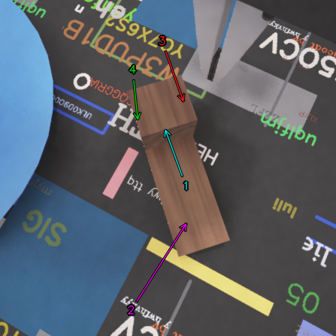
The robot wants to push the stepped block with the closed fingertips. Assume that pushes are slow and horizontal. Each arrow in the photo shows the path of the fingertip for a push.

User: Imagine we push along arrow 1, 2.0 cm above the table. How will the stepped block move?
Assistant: It slides along with almost no turn.
